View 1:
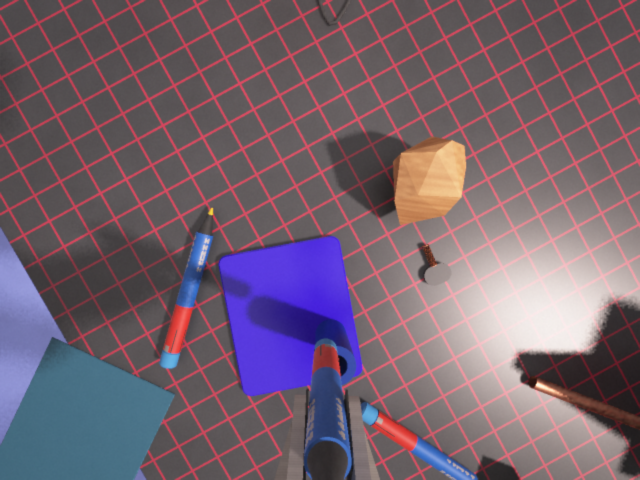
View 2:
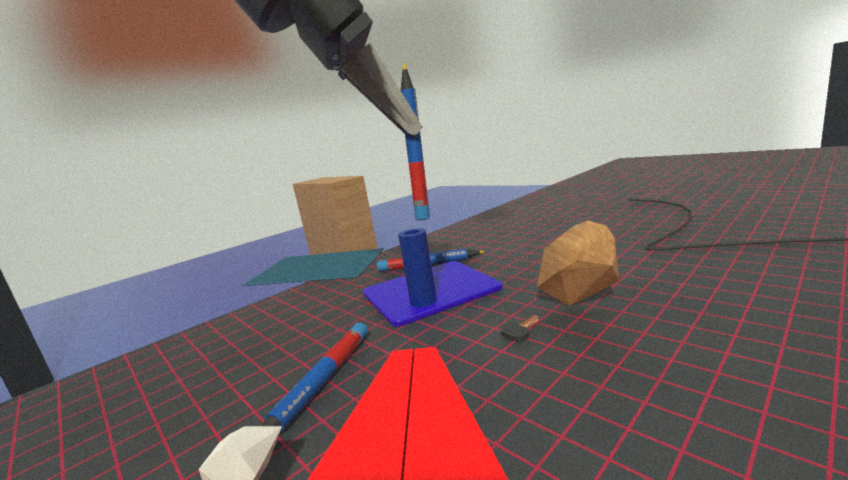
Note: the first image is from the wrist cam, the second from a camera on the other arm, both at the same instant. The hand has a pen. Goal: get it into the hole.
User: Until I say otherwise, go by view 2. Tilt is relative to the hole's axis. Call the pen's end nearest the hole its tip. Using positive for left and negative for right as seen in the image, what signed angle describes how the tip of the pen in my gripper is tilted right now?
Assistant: 2°
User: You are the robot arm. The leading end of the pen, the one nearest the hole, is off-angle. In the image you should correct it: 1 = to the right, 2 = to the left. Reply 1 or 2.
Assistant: 1
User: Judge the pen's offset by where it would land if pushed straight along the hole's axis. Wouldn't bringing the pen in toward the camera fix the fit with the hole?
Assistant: Yes
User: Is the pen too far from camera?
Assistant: Yes
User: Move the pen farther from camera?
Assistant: No
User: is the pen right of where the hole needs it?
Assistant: yes
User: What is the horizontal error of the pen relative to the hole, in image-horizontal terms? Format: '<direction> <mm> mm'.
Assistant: right 9.2 mm
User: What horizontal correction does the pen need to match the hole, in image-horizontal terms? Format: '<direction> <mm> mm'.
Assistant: left 9.2 mm
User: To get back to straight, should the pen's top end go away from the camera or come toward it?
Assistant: Toward
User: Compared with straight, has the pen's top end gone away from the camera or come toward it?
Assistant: Away
